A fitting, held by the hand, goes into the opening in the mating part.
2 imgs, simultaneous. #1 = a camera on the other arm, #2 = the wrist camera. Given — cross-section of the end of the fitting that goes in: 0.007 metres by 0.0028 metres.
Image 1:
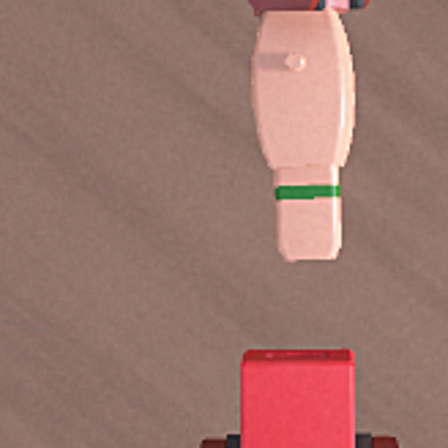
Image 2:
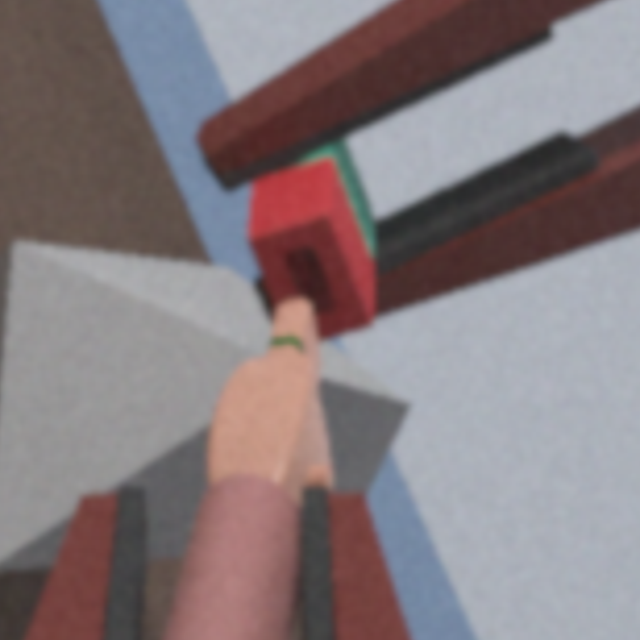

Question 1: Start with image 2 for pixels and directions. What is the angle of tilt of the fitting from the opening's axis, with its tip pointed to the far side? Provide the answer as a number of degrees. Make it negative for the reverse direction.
-4
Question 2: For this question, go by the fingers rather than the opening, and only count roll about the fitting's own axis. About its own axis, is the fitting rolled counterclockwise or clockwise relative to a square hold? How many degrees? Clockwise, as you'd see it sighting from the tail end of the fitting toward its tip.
counterclockwise, 11 degrees
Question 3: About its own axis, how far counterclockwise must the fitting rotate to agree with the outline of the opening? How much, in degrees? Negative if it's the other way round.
10
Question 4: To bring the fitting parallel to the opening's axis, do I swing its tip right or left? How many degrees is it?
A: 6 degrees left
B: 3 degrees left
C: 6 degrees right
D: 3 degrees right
A
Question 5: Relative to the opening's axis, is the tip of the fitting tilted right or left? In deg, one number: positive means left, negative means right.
-6
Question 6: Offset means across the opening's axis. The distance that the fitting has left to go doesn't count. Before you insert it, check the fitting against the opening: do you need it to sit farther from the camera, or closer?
Farther
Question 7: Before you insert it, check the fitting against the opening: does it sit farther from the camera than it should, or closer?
Closer
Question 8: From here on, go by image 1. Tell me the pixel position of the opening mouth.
(297, 355)
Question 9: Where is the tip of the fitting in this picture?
(309, 259)
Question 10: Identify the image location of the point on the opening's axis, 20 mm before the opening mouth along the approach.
(295, 171)
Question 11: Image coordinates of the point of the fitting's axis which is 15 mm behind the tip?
(304, 122)
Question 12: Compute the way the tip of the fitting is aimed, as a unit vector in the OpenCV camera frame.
[0.04, 0.99, -0.16]
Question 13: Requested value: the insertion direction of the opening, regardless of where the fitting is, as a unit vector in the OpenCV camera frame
[0.01, 1.00, -0.03]
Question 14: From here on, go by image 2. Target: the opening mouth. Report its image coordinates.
(310, 283)
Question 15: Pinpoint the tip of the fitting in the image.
(302, 328)
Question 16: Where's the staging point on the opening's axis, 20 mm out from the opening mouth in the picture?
(306, 402)
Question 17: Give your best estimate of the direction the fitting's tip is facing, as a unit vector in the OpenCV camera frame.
[0.13, -0.34, 0.93]
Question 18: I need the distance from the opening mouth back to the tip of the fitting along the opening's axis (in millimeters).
10.4 mm
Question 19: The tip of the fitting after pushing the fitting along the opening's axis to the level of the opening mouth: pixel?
(304, 269)
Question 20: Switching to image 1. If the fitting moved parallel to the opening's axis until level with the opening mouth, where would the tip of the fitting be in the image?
(310, 355)
